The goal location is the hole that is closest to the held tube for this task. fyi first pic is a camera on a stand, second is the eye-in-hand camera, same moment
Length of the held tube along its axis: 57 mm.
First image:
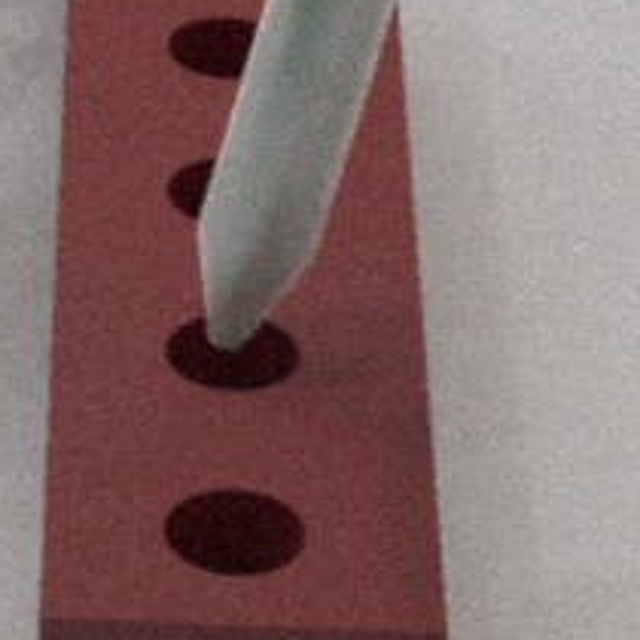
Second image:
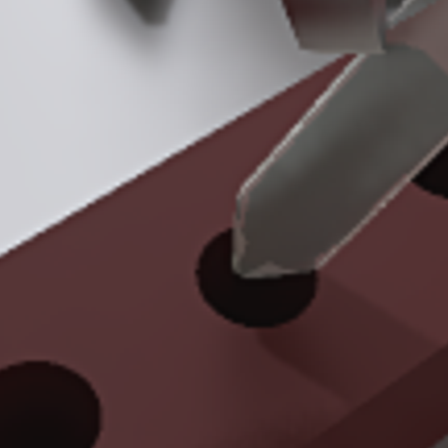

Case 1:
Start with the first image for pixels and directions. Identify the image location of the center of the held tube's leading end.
(224, 343)
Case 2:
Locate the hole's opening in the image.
(232, 352)
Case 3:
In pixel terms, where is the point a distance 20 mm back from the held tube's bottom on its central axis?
(292, 124)
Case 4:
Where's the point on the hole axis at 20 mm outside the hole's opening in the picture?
(245, 152)
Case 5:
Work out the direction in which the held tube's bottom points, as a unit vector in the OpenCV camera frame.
[-0.28, 0.93, 0.24]
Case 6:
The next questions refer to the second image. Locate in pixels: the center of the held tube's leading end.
(245, 266)
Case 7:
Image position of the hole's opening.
(257, 275)
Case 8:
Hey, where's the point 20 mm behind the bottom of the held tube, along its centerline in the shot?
(343, 162)
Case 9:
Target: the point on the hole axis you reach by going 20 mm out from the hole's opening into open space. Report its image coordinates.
(274, 155)
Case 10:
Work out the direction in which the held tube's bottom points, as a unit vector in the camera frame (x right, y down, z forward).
[-0.57, 0.39, 0.72]
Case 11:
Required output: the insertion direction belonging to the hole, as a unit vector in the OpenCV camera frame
[-0.24, 0.44, 0.86]
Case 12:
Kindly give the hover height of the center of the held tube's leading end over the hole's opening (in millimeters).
1.6
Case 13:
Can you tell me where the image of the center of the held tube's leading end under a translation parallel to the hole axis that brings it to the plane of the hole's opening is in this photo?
(244, 275)
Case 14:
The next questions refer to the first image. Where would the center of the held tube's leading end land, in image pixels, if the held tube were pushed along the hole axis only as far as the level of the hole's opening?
(223, 358)
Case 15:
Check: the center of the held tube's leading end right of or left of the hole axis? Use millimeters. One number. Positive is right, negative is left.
-0.7
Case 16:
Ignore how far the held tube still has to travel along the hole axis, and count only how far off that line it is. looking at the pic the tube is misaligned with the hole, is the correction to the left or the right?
to the right
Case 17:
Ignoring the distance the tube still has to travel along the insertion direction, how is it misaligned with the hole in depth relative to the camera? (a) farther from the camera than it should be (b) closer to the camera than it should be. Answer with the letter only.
b
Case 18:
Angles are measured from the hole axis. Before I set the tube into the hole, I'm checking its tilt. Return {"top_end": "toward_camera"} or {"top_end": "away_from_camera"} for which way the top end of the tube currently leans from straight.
{"top_end": "away_from_camera"}
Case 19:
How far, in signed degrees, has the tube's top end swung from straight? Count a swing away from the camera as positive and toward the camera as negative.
+16°
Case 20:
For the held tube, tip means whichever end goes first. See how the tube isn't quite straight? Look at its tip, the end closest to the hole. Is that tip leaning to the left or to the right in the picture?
Left
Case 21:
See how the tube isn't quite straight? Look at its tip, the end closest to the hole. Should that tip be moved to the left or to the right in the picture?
Right
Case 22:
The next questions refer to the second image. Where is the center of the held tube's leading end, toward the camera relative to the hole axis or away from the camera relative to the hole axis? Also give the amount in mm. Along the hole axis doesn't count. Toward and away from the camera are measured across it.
0.2 mm toward
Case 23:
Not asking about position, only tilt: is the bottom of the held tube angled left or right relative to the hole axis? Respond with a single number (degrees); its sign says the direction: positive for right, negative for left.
-21
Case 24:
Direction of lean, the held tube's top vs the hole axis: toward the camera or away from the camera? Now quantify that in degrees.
1 degree away
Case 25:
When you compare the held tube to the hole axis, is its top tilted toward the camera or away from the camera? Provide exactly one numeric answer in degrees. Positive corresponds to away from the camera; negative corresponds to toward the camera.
1
